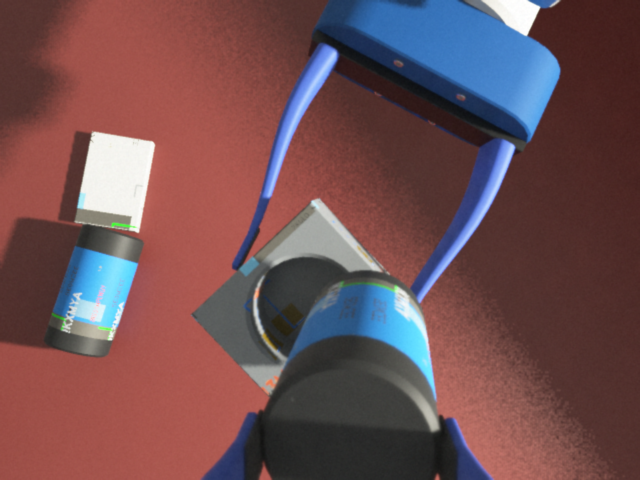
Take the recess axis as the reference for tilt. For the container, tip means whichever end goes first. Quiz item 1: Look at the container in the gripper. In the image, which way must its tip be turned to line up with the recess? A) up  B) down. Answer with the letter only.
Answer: B
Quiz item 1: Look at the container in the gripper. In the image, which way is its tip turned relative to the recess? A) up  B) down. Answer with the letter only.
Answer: A
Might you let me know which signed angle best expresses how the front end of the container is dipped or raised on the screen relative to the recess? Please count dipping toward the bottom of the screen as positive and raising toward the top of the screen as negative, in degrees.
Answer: -6°
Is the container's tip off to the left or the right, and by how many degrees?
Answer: The right, 4°
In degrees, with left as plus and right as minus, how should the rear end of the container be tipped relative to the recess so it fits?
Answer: -4°
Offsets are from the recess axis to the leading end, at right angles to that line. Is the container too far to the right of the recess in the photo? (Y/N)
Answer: Y
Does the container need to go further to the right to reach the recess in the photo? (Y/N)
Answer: N
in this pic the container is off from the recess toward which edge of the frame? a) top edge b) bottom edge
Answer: b
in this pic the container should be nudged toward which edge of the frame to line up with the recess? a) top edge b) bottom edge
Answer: a
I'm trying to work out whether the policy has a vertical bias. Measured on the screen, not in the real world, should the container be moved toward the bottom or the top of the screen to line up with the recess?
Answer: Top
